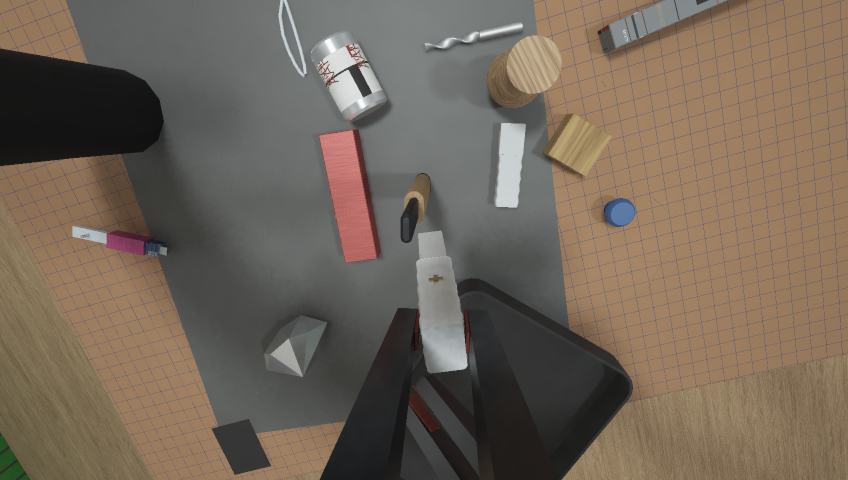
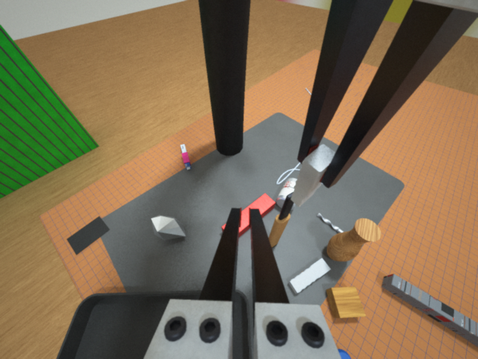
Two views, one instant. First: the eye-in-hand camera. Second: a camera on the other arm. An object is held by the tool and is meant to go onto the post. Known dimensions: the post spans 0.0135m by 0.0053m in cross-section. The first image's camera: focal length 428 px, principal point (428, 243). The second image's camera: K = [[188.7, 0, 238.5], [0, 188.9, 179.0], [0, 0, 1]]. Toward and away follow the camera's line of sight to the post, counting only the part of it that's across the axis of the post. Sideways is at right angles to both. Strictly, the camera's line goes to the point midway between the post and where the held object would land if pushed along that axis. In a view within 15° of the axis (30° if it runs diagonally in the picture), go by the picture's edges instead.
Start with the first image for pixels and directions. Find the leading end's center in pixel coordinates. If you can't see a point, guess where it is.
(432, 251)
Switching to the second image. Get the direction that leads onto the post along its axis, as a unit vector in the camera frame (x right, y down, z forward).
[0.00, 0.60, 0.80]
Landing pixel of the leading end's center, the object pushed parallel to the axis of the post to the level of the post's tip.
(297, 206)
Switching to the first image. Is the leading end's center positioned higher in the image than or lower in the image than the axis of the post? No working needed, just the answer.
lower
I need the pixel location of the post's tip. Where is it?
(406, 229)
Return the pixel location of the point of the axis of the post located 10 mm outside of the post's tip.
(404, 234)
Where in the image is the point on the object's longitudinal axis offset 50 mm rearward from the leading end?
(441, 324)
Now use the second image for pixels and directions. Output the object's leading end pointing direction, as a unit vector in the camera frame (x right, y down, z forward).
[0.11, 0.45, 0.89]
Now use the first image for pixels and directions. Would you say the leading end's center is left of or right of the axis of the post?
right
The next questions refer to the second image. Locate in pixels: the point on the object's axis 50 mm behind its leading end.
(316, 167)
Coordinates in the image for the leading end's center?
(301, 196)
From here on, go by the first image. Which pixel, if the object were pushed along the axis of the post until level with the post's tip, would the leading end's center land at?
(433, 240)
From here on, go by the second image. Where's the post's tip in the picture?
(292, 194)
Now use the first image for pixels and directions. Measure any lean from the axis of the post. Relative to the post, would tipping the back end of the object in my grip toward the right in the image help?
No
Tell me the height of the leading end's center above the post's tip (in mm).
17 mm
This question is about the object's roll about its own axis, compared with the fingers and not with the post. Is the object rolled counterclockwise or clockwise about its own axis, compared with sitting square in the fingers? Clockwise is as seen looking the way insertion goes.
counterclockwise
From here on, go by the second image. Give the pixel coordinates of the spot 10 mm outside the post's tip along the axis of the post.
(295, 188)
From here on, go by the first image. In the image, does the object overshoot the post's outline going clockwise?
No.
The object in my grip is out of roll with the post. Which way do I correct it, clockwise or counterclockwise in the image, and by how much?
Clockwise, by 7°.
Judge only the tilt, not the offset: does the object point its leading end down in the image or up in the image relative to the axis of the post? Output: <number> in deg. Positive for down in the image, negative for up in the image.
-11
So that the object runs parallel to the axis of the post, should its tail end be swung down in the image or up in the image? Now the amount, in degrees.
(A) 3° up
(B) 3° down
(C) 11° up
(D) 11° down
C
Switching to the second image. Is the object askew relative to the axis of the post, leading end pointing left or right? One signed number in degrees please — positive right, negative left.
1
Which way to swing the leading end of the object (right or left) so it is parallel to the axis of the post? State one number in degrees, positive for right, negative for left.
-1
